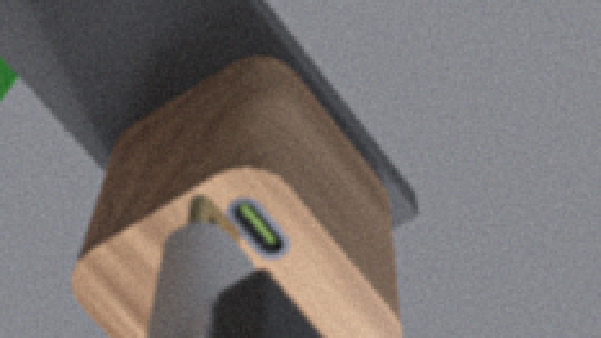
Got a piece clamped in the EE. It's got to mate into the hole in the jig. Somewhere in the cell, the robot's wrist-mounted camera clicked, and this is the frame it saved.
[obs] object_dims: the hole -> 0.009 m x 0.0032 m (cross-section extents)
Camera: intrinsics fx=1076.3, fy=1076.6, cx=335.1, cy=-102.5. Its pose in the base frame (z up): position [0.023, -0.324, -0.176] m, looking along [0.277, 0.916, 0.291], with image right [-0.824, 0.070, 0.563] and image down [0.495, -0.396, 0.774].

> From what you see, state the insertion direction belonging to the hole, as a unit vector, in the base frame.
[0.10, 1.00, 0.00]
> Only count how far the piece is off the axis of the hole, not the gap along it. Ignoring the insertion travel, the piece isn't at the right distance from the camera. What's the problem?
It's too close to the camera.
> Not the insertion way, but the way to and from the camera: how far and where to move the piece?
7 mm farther from the camera
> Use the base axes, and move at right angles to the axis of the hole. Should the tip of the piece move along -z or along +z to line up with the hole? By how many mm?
+z, 9 mm
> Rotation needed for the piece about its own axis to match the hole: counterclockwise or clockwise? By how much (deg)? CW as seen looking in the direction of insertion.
clockwise, 1°
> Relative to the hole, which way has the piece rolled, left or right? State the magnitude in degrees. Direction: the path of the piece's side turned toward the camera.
left, 1°
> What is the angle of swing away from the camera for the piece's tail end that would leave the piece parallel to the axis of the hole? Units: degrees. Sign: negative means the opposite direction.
-4
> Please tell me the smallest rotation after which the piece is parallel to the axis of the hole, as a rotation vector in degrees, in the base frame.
[3, 0, -2]
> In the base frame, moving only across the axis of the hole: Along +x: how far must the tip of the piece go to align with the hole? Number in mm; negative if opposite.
0
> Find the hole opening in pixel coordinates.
(258, 228)
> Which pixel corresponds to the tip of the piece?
(215, 217)
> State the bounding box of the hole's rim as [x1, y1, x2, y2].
[232, 203, 283, 253]
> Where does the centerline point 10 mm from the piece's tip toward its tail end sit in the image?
(207, 278)
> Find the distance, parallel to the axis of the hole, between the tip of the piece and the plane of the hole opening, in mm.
7 mm
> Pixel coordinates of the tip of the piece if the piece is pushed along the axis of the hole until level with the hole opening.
(221, 180)
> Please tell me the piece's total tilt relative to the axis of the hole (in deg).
4°
